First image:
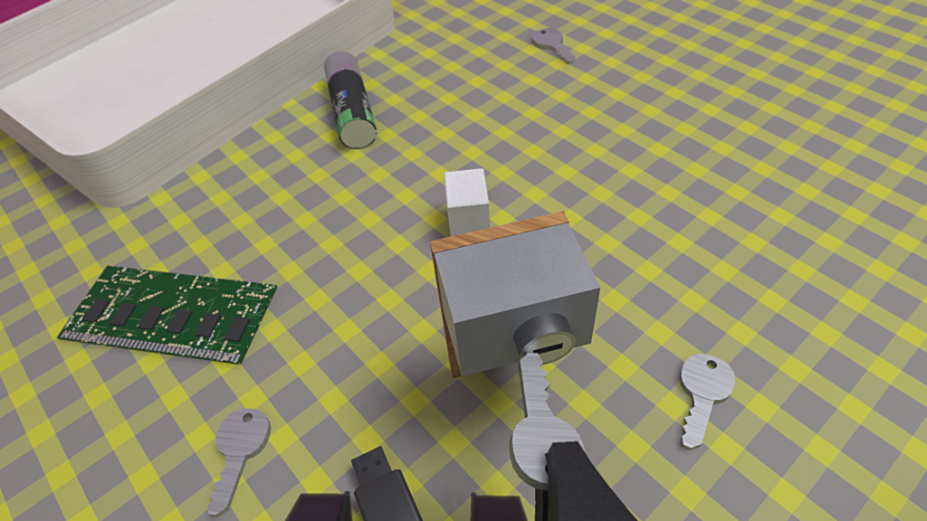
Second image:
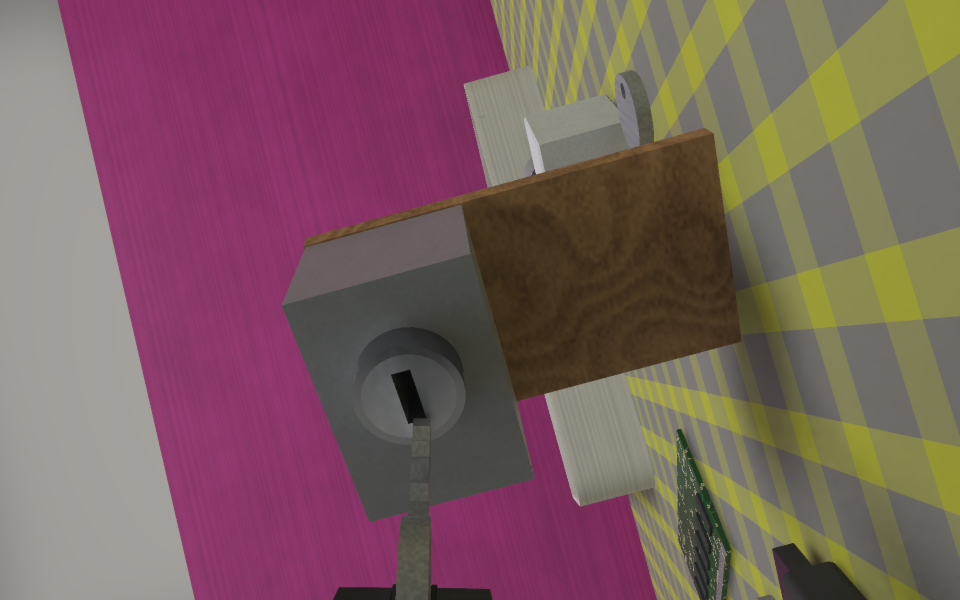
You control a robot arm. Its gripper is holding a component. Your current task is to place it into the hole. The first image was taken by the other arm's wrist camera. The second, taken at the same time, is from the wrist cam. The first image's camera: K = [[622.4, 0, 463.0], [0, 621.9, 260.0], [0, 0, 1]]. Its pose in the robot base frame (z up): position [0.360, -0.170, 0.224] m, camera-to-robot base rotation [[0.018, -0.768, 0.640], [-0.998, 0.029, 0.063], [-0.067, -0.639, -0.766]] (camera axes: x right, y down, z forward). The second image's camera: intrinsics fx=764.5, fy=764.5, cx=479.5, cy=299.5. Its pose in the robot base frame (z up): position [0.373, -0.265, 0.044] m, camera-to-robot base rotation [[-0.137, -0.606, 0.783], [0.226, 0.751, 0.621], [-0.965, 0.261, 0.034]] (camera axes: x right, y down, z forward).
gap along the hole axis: 0.5 mm
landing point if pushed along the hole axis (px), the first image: (531, 354)
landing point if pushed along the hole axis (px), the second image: (422, 423)
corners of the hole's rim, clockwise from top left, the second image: (390, 374), (410, 369), (427, 418), (408, 423)
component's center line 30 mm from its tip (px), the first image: (546, 447)

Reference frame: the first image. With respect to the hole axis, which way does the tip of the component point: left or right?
right

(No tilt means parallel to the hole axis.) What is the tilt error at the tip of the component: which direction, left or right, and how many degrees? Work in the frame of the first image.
Right, 9°
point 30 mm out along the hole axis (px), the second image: (406, 525)

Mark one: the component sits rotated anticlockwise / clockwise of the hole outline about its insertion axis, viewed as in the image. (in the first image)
clockwise

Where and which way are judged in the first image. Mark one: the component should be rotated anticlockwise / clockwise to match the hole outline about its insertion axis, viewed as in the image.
anticlockwise
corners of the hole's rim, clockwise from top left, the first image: (533, 350), (563, 342), (562, 348), (533, 355)
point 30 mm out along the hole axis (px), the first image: (584, 441)

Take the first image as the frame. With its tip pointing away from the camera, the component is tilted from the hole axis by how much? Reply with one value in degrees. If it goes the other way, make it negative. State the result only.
+7

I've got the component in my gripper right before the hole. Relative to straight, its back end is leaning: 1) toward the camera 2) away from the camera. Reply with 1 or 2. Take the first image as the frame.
1
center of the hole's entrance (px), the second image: (409, 397)
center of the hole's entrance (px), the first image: (548, 349)
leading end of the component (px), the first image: (532, 355)
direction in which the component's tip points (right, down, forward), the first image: [-0.05, -0.71, 0.71]
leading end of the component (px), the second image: (422, 424)
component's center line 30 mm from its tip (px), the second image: (415, 594)

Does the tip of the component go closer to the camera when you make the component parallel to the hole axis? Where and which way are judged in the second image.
no

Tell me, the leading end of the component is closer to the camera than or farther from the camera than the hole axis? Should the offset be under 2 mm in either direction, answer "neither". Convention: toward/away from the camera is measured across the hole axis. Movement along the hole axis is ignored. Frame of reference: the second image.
farther

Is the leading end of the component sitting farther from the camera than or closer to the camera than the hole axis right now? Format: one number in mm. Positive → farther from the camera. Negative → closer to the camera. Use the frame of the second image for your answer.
+4.7
